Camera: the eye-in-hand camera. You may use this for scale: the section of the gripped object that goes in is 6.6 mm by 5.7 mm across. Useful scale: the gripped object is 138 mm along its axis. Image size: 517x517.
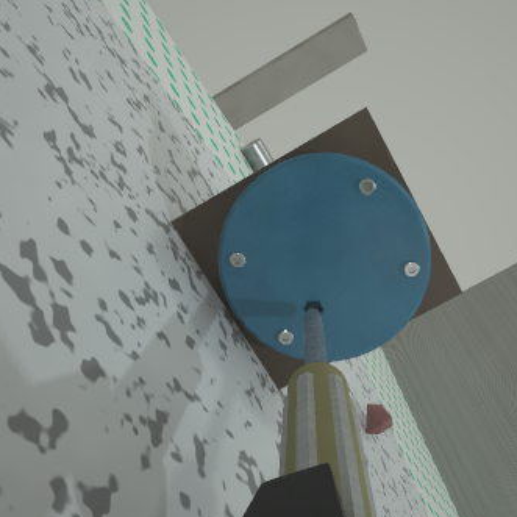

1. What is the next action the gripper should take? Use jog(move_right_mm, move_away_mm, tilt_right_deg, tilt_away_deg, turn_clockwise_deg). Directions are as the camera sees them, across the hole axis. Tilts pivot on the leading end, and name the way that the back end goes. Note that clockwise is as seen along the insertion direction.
jog(0.0, 0.0, -1, 0, -11)
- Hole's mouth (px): (312, 310)
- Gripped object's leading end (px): (312, 316)
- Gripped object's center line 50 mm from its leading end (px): (316, 372)
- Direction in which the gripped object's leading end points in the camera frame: [-0.04, -0.26, 0.96]
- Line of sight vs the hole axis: 18°
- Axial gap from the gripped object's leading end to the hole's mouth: 7.0 mm
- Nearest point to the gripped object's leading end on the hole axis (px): (312, 315)
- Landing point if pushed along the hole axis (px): (312, 310)
